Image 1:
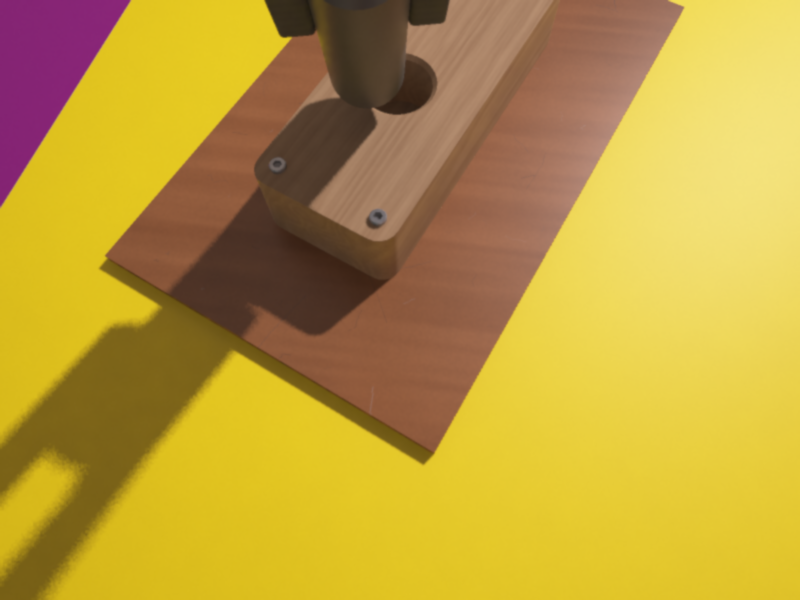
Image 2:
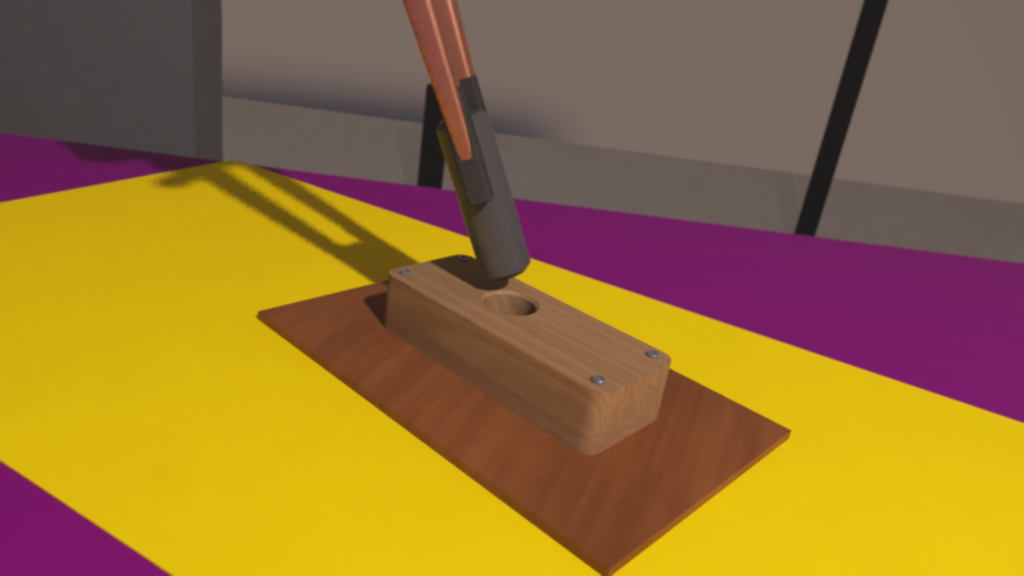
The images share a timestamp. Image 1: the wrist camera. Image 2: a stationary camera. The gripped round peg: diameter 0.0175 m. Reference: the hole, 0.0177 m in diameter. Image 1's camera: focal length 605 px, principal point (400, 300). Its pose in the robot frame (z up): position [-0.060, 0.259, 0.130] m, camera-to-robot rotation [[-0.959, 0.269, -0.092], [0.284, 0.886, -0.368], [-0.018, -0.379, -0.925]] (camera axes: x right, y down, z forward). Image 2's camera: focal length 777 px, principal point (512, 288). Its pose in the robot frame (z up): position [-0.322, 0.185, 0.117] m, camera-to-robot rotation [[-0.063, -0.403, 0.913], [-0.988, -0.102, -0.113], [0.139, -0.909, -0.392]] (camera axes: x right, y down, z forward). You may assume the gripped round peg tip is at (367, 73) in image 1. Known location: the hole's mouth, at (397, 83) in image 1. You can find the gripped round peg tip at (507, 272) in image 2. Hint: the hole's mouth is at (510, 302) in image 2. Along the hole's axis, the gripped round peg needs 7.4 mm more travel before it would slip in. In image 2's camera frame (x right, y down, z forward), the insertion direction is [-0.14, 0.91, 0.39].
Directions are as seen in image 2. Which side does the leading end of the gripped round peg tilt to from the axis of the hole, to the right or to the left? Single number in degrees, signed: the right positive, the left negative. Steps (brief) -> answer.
Leading end at (507, 272)
20 mm back along its center line: (490, 217)
If it were straight, that would be at (515, 217)
The difference has a component of 24.4 px to the left
At about 3.04 px/mm, that's 24.4 / 3.04 = 8.0 mm
Its back end leans asin(8.0 / 20) = 24° that way, so its leading end points to the right
=> 24
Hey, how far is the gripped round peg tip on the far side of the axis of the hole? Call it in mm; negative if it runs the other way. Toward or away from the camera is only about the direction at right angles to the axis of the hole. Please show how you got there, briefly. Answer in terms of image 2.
Image 2: leading end at (507, 272), hole at (510, 302)
Image 1: leading end at (367, 73), hole at (397, 83)
Let g be the gap along the axis, d the offset away from image 2's camera, and s the offset to the right in image 2
s ≈ -2.4 mm
In image 2 it looks 9.8 mm out along the axis: 0.91 g + 0.41 d = 9.8
In image 1 it looks -7.1 mm across the axis (right is positive): -0.99 d - 0.14 s = -7.1
Solving: g = 7.4 mm, d = 7.5 mm
=> 7.5
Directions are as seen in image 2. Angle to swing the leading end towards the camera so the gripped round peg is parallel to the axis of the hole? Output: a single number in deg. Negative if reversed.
-2
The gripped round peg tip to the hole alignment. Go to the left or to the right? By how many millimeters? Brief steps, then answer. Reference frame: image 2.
Leading end at (507, 272), hole at (510, 302)
Gap along the axis ≈ 7.4 mm
Pushed straight in, it lands at (504, 292)
Its miss has a component of 7.2 px to the left
Scale that way ≈ 2.96 px/mm
Offset = 7.2 / 2.96 = 2.4 mm
=> right, 2.4 mm
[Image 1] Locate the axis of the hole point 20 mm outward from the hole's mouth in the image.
(395, 18)
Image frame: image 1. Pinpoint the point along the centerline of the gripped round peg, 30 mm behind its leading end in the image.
(361, 17)
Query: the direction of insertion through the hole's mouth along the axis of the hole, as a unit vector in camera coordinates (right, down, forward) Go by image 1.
[0.02, 0.38, 0.93]
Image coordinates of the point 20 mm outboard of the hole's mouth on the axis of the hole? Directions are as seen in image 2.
(518, 246)
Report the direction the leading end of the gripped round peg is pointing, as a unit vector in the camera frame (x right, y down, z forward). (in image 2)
[0.27, 0.90, 0.33]
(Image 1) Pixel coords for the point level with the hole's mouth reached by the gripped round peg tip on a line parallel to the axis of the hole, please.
(369, 95)
